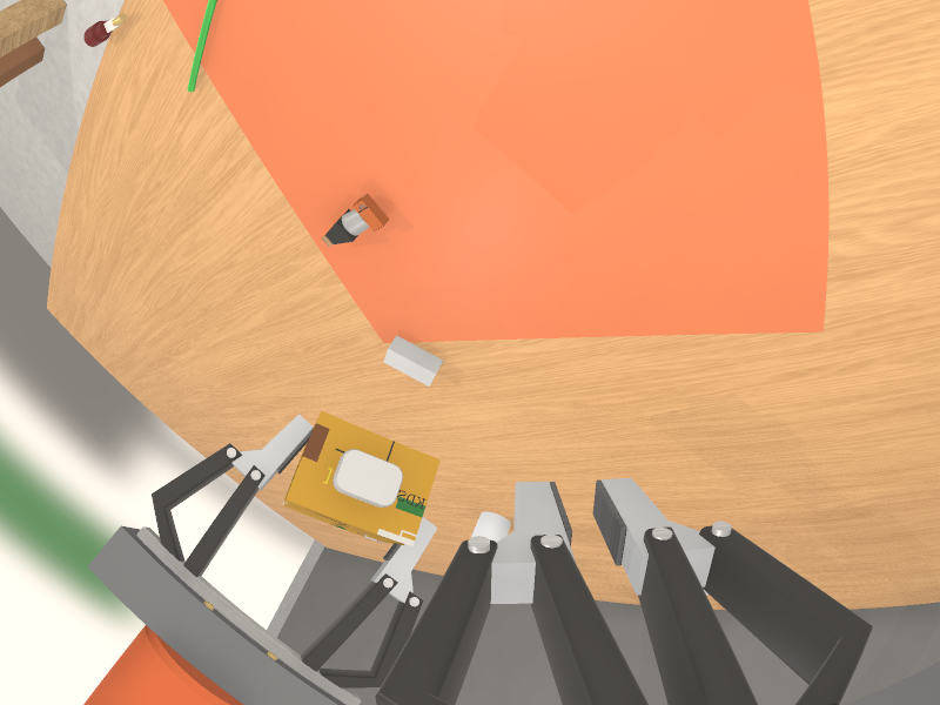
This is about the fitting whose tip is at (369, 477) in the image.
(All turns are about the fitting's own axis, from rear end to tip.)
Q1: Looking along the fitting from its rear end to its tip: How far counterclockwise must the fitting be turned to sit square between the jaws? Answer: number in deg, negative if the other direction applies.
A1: 18.9
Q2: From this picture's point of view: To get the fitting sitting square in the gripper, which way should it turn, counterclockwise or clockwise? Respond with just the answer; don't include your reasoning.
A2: clockwise
